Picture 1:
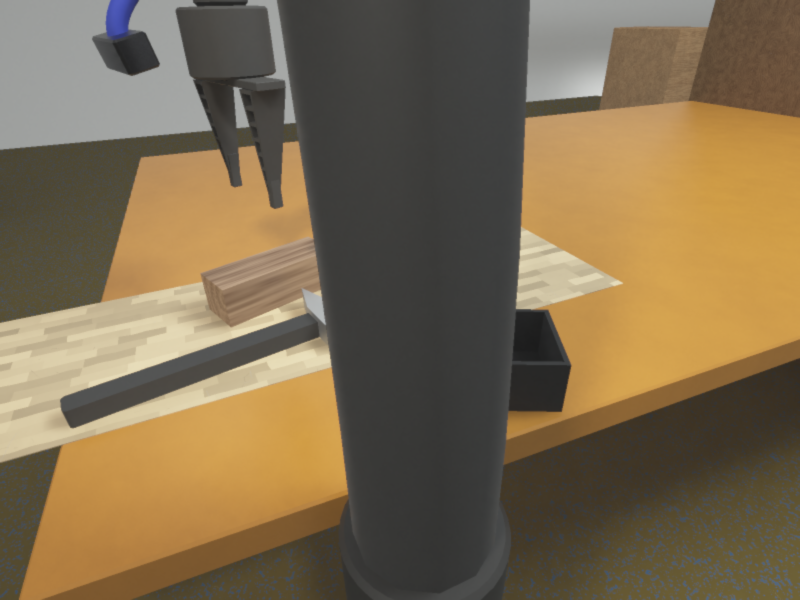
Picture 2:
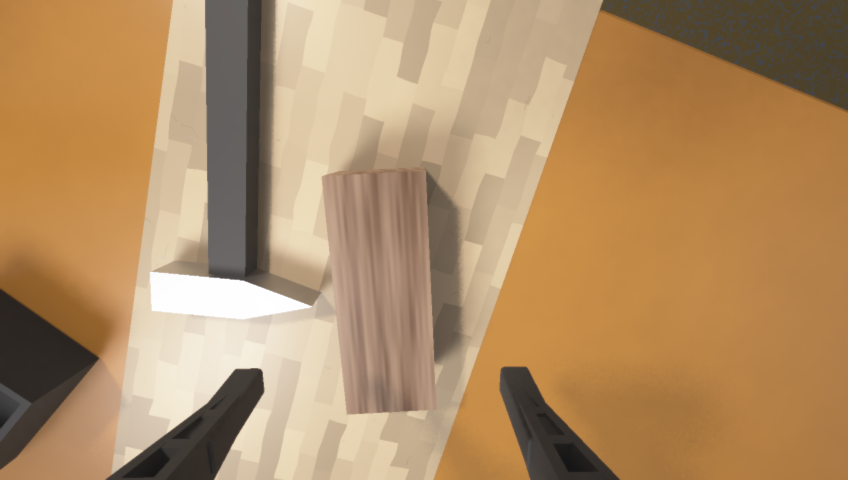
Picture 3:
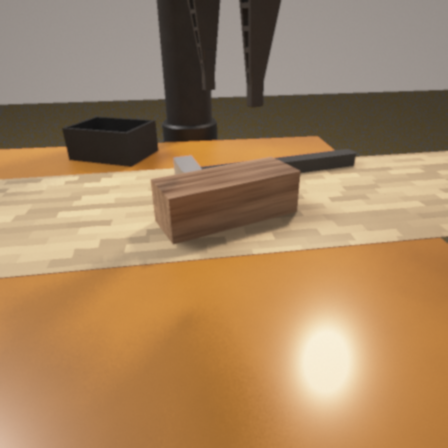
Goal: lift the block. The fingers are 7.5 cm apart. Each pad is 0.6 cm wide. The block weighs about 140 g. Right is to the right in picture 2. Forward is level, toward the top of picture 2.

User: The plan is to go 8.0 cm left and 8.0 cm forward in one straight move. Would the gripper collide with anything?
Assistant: No.
